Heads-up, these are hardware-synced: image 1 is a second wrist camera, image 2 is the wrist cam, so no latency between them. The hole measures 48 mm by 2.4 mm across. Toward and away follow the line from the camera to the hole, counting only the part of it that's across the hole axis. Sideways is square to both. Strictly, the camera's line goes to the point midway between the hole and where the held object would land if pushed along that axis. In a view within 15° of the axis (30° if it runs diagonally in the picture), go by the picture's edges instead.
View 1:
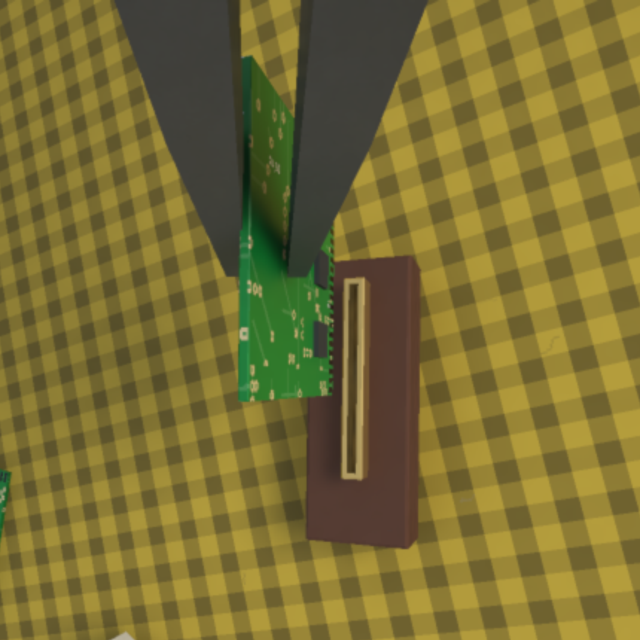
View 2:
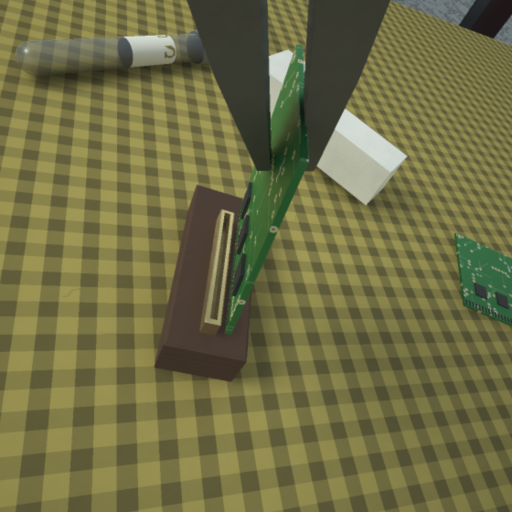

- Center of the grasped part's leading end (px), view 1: [330, 287]
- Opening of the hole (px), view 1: [352, 378]
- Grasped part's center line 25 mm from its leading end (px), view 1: [301, 268]
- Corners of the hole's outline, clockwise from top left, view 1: [348, 283], [358, 283], [355, 473], [346, 473]
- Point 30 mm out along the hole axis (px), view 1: [317, 369]
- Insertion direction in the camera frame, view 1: [0.39, 0.03, 0.92]
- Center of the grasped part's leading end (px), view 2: [235, 265]
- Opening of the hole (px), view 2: [221, 261]
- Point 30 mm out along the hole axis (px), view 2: [248, 203]
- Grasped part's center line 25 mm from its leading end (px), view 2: [259, 202]
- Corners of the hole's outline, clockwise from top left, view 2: [224, 212], [230, 214], [217, 320], [209, 318]
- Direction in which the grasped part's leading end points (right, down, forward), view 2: [-0.31, 0.64, 0.70]
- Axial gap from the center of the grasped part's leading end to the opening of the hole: 22.1 mm
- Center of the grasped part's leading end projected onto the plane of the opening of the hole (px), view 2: [214, 304]
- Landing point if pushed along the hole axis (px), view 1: [354, 304]

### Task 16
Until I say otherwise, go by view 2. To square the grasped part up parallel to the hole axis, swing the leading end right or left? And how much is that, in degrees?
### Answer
4° left

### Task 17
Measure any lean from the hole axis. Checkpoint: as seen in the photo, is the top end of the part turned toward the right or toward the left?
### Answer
left

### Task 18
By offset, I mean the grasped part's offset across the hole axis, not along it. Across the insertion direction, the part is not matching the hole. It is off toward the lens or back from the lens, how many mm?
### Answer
Toward the lens, 18.0 mm.

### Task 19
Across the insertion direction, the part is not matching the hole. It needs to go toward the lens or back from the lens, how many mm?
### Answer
Back from the lens, 18.0 mm.

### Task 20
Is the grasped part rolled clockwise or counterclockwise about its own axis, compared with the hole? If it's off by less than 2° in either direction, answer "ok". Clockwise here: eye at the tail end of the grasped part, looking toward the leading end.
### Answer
ok

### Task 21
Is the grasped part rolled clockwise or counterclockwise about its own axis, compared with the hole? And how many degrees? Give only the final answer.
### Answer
1° clockwise

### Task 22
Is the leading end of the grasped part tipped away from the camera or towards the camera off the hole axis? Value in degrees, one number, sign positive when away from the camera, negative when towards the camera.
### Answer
-2

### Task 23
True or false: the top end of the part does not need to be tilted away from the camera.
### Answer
True
